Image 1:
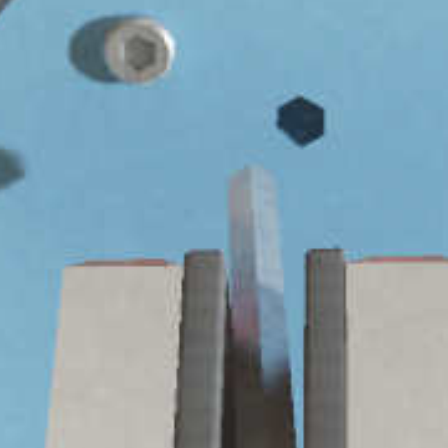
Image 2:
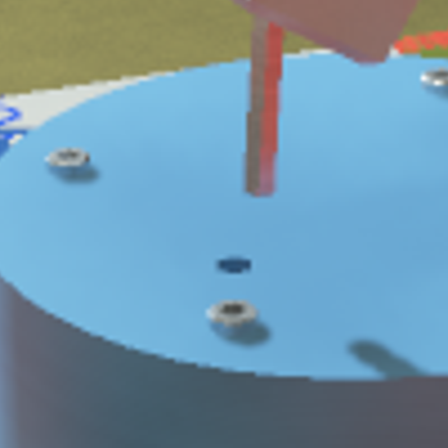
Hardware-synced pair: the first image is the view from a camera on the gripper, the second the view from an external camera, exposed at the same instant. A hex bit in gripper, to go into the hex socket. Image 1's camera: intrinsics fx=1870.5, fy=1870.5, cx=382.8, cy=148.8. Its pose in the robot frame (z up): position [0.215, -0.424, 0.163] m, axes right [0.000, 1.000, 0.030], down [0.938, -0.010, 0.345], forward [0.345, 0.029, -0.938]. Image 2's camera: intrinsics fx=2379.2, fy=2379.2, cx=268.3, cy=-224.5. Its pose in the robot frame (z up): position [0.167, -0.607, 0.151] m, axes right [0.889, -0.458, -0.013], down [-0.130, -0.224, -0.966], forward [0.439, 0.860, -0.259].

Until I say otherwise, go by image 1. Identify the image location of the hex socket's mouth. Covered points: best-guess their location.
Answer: (300,122)

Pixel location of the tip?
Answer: (251,186)

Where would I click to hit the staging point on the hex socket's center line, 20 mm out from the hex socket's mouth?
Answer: (295,244)

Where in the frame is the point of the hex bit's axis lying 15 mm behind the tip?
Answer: (258,316)

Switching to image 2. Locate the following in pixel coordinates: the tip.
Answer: (258,192)

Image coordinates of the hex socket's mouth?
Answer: (234,265)

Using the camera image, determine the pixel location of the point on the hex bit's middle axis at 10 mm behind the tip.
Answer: (264,86)

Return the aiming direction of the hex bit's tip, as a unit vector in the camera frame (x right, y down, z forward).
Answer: [-0.06, 0.99, 0.16]

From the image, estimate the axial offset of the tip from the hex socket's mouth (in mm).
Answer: 8.3 mm

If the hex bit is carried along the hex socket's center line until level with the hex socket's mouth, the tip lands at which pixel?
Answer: (260,275)

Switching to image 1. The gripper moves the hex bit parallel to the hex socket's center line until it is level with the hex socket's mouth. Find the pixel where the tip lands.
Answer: (255,140)

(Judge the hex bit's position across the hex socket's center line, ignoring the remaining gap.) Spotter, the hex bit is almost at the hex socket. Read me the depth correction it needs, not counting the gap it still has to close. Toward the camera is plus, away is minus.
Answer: +1.4 mm

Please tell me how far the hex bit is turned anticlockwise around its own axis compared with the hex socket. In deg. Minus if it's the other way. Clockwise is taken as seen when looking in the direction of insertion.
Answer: 0

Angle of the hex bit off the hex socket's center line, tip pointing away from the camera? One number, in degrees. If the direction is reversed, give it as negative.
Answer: -6

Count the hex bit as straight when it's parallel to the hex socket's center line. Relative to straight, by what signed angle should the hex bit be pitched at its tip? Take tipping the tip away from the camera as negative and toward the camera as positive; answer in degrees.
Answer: -6°

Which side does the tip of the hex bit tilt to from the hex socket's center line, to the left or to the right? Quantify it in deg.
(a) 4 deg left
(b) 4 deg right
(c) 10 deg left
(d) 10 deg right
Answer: a

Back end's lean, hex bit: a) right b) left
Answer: a

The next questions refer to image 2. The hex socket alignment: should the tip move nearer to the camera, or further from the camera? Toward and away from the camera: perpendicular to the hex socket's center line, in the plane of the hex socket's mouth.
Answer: further

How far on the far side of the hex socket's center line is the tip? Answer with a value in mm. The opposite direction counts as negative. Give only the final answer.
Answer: -2.0
